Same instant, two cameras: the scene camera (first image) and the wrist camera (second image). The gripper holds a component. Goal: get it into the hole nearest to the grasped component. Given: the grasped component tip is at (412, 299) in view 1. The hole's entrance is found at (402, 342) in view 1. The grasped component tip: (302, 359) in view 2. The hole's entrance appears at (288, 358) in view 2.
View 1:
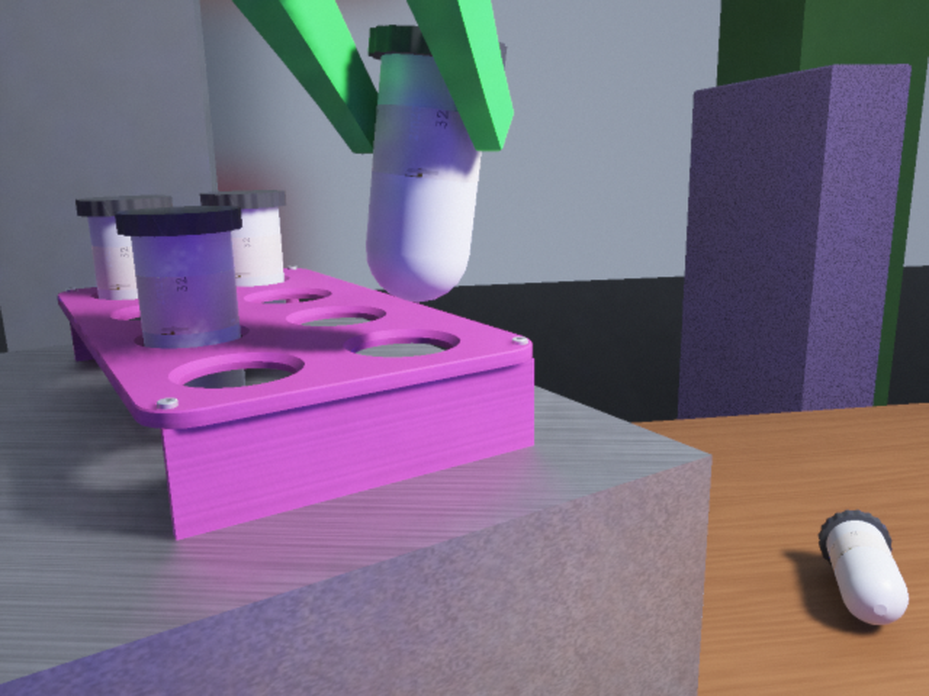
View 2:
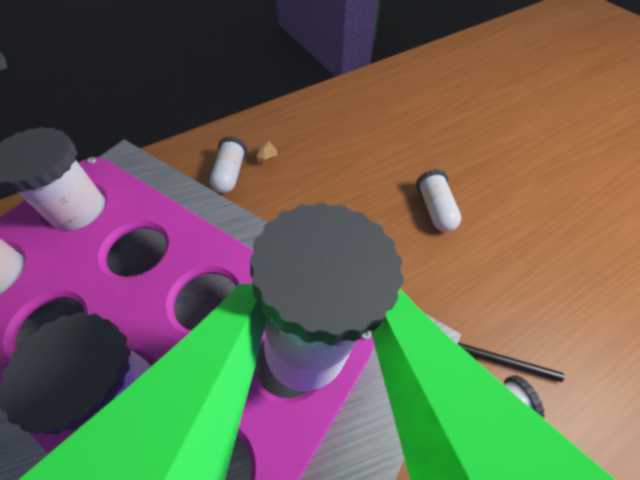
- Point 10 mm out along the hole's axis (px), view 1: (400, 304)
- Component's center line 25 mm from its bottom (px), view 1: (422, 199)
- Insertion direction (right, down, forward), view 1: [0.02, 0.97, 0.25]
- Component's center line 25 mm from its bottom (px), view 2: (309, 330)
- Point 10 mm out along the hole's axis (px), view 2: (286, 350)
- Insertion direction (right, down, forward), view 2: [0.00, 0.57, 0.82]
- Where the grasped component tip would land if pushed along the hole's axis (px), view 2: (303, 368)
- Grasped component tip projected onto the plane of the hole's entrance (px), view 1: (414, 347)
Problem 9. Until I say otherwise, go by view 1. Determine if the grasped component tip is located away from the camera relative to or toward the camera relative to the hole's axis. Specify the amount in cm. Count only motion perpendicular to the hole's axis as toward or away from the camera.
0.6 cm toward
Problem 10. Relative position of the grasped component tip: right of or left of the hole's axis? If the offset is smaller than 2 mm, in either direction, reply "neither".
Right
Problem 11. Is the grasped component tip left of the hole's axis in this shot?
No
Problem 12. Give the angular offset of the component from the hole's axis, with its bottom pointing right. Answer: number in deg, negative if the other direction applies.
-8
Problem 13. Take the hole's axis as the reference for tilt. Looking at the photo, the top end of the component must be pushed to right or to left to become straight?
left
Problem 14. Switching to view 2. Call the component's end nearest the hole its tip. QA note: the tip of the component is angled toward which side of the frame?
Left
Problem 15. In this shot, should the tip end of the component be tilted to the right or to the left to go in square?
It should be tilted to the right.
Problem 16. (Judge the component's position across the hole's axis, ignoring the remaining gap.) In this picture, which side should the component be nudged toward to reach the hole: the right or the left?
It should be nudged toward the left.
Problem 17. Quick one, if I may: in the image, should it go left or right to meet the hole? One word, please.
left
